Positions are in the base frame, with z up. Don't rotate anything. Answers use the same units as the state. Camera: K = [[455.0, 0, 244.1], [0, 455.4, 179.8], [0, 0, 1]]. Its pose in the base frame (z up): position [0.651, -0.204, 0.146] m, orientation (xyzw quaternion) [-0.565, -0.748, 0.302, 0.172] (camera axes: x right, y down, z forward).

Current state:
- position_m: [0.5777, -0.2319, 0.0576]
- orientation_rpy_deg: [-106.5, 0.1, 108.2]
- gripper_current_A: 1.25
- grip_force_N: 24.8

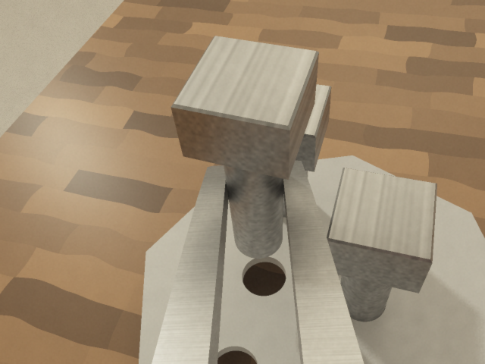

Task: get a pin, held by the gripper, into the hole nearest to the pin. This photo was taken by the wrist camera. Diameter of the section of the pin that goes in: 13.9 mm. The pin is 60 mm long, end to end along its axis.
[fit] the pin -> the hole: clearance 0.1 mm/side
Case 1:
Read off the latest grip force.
24.8 N

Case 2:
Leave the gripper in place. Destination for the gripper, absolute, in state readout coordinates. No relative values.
[0.5777, -0.2319, 0.0576]

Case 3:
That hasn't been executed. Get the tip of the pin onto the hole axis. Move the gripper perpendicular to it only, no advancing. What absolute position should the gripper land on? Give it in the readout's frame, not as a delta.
[0.5790, -0.2309, 0.0576]
